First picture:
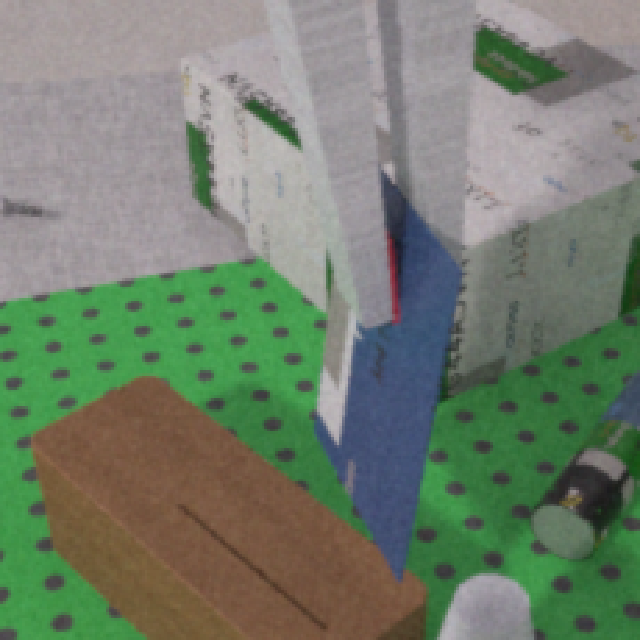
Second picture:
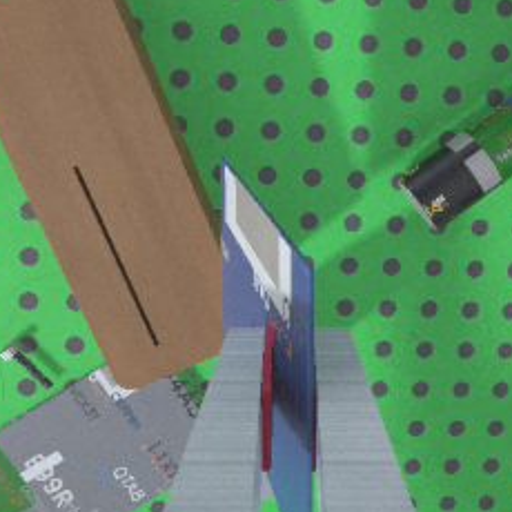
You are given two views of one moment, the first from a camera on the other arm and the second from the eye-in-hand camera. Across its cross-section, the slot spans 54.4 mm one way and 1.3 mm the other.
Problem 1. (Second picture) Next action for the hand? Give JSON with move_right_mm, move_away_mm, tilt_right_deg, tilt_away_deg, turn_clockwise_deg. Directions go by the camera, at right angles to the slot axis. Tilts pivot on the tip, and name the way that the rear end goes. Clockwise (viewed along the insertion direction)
{"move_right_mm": -27.7, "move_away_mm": 4.1, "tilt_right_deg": -6, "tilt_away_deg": 0, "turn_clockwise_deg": -21}
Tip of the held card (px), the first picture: (355, 503)
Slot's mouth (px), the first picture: (249, 563)
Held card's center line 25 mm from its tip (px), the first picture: (367, 426)
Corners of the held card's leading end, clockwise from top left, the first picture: (315, 436), (319, 435), (399, 578), (396, 579)
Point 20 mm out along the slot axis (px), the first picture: (244, 505)
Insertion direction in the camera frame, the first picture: [-0.04, 0.75, 0.66]
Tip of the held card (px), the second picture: (223, 257)
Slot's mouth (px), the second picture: (117, 258)
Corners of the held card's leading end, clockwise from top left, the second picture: (220, 162), (223, 161), (226, 348), (223, 349)
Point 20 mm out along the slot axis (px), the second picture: (110, 284)
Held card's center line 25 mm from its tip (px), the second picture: (240, 292)
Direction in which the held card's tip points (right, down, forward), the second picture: [-0.24, -0.18, 0.95]
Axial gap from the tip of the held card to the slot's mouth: 8.1 mm
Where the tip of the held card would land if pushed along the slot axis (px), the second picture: (222, 248)
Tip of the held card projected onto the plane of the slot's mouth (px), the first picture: (355, 526)
